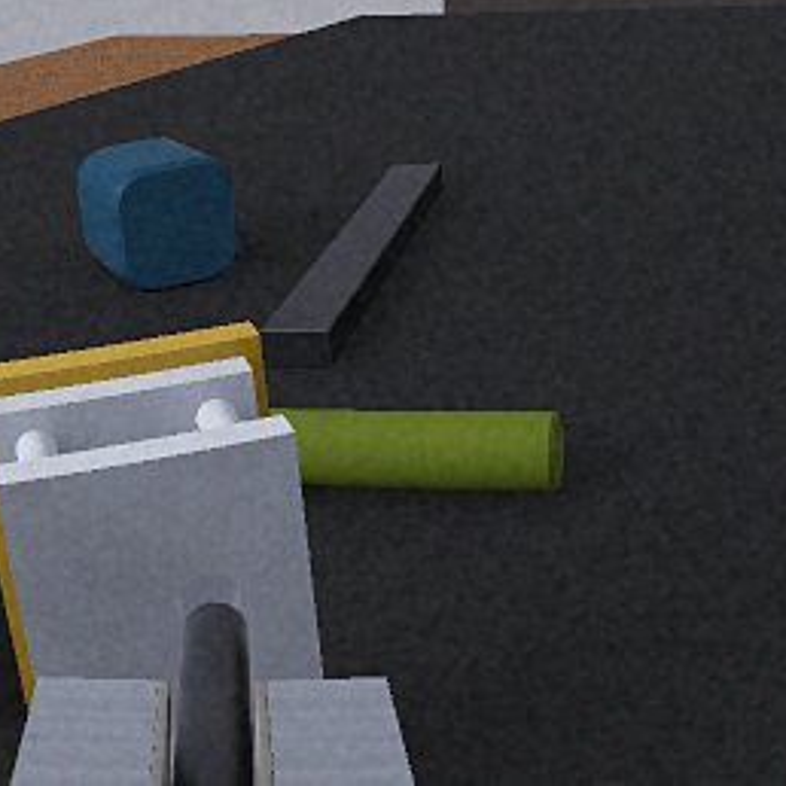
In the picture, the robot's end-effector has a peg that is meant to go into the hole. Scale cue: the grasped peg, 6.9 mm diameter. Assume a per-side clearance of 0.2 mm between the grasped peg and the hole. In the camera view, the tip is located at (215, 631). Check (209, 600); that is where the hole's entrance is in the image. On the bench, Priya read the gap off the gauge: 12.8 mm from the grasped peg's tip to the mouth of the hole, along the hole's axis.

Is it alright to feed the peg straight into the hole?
No. Swing the peg's rear end 8° right and 12° away from the camera, pivoting on its tip. Move the peg 0.7 mm right and 3.7 mm away from the camera. Then guide it straight in.
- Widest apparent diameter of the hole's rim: 63 px
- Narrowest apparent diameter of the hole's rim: 52 px
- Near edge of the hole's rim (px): (199, 575)
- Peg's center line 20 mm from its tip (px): (214, 709)
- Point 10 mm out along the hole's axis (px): (226, 642)
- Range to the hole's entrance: 16.7 cm
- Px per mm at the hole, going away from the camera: 7.1
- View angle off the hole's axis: 31°
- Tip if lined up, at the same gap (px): (232, 654)
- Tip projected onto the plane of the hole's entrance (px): (193, 577)
